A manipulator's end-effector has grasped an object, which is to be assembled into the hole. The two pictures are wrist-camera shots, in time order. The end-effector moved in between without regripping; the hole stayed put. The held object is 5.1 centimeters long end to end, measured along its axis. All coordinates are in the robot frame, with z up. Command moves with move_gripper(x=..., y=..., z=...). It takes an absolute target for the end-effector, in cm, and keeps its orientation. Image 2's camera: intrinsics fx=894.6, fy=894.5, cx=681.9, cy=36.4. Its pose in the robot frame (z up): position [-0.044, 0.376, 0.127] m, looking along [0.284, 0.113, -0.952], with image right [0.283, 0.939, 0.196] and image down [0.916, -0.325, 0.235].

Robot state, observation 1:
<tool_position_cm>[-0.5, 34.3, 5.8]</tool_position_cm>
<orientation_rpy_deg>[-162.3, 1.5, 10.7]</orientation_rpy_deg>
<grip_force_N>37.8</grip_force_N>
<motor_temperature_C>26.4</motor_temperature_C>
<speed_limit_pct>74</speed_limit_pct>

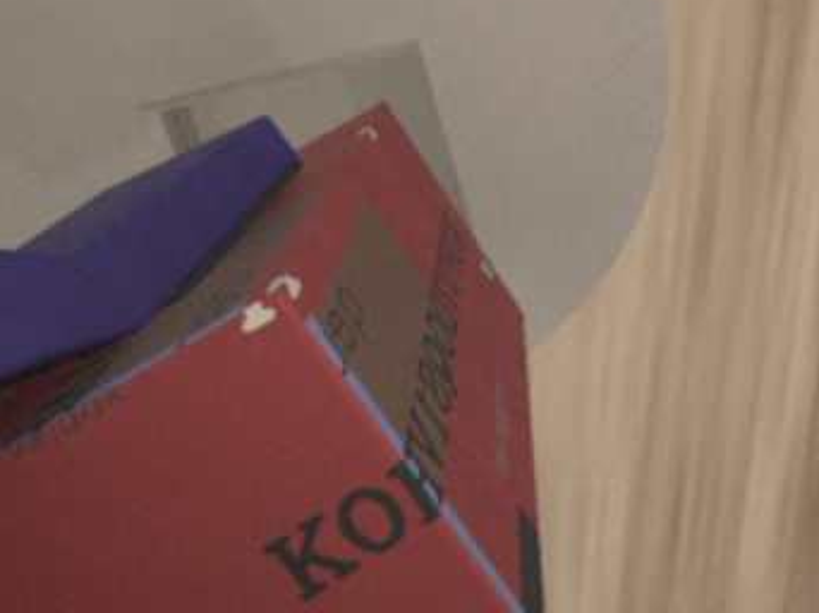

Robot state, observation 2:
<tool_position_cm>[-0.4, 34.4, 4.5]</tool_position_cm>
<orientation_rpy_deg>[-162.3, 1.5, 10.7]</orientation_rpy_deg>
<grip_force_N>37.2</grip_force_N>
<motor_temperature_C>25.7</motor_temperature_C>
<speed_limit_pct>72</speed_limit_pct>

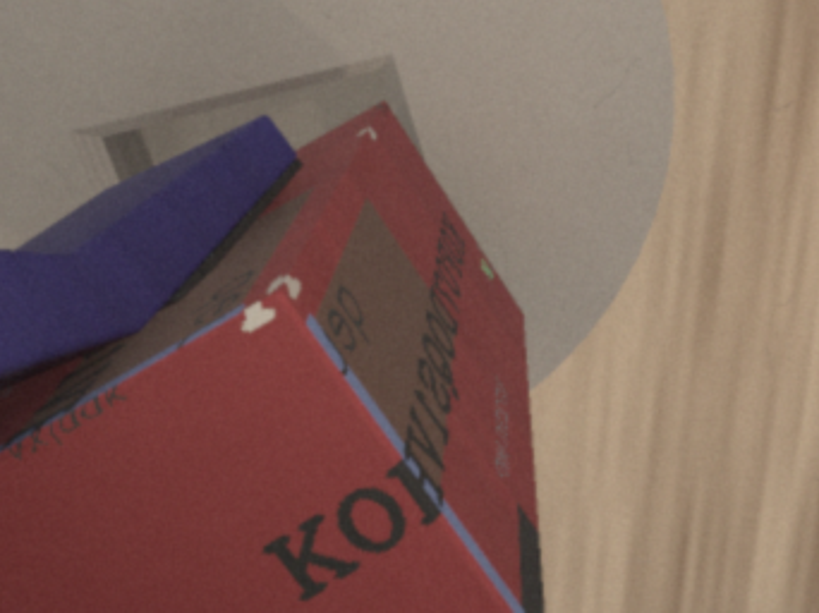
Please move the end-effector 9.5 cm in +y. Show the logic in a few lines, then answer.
Now at [-0.4, 34.4, 4.5]
Move by [0.0, 9.5, 0.0]
x: -0.4 + 0.0 = -0.4
y: 34.4 + 9.5 = 43.9
z: 4.5 + 0.0 = 4.5
So: move_gripper(x=-0.4, y=43.9, z=4.5)
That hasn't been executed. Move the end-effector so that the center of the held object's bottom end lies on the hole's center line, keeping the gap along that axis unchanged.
move_gripper(x=-1.0, y=33.9, z=4.5)
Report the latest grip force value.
37.2 N
